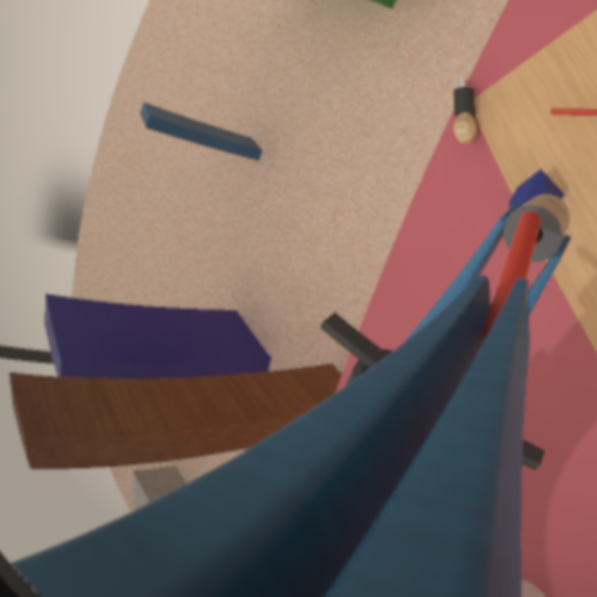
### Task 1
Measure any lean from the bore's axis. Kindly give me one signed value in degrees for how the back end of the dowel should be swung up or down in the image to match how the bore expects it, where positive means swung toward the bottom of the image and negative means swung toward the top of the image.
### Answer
-20°

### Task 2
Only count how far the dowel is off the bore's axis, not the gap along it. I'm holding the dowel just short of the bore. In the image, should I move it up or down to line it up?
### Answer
down
